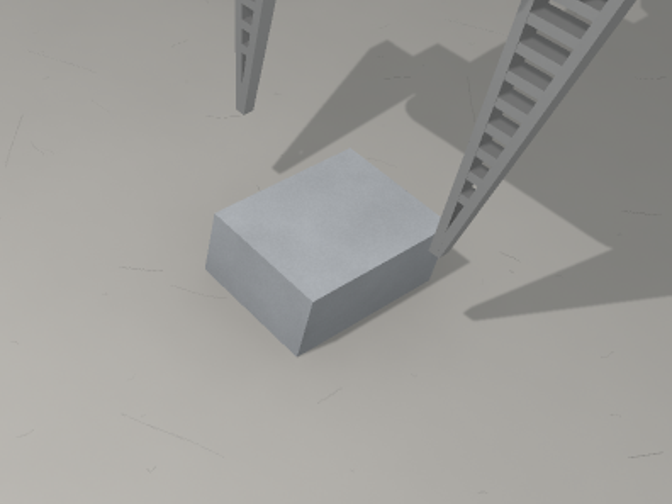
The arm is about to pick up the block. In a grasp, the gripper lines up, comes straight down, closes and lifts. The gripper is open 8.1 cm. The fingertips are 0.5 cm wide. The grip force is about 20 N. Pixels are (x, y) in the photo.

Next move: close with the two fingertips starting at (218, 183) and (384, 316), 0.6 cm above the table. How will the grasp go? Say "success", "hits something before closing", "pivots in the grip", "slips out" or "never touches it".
success
